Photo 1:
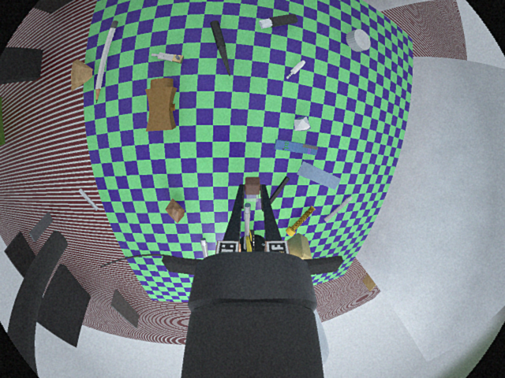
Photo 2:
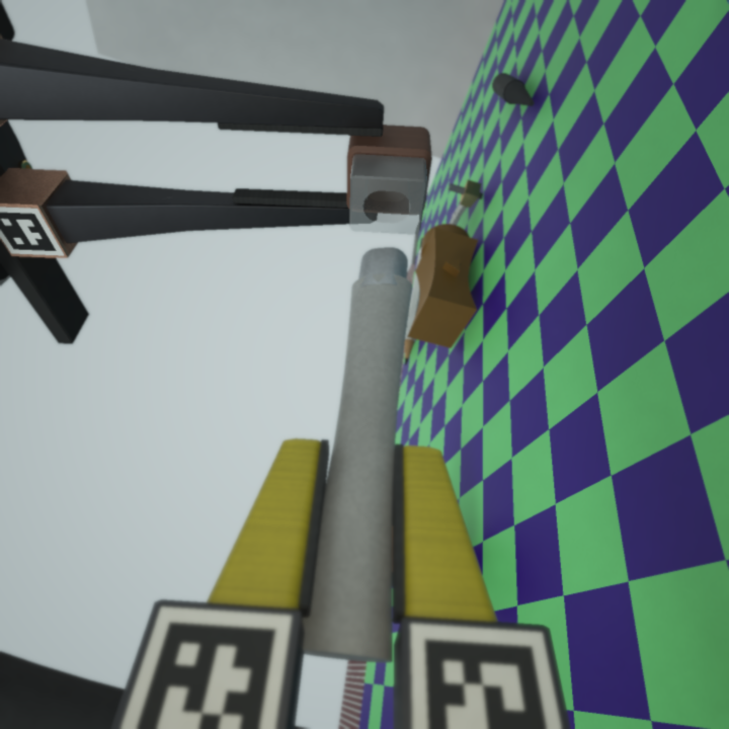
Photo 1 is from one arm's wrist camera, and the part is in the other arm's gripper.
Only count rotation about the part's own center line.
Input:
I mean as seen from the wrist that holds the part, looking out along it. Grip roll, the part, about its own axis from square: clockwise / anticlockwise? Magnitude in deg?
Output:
12 deg anticlockwise
